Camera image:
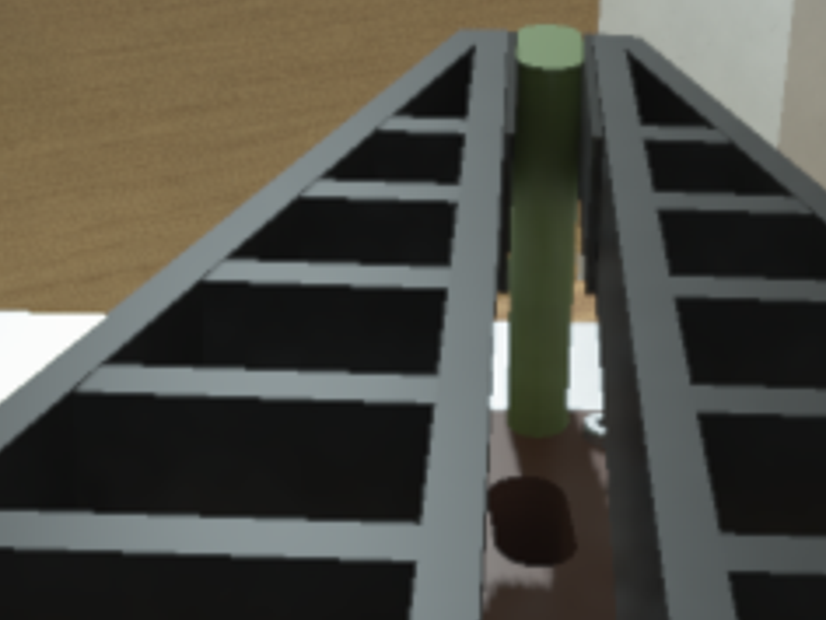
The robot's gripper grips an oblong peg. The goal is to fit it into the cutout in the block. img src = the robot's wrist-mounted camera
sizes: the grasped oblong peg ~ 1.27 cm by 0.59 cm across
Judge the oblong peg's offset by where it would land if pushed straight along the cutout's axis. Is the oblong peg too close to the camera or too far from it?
Too far

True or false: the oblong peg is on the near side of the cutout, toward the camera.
False

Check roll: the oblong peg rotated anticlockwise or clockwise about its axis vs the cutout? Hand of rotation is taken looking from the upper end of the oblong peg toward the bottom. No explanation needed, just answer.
clockwise

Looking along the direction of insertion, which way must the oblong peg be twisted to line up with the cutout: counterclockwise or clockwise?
counterclockwise

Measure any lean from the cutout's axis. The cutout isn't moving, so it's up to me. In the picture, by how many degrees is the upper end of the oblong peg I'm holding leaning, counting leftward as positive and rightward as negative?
2°

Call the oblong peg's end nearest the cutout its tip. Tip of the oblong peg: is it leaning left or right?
Right.

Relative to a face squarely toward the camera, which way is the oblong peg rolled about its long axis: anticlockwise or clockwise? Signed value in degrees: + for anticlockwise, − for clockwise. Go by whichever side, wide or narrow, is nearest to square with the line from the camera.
1
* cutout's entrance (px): [531, 519]
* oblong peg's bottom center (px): [536, 402]
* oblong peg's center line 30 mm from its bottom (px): [547, 101]
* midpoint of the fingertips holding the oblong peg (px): [547, 101]
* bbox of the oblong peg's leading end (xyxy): [504, 370, 568, 436]
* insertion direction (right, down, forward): [-0.07, 0.97, 0.24]
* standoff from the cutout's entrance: 0.3 mm
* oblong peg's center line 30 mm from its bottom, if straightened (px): [559, 101]
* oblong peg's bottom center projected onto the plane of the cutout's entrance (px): [536, 404]
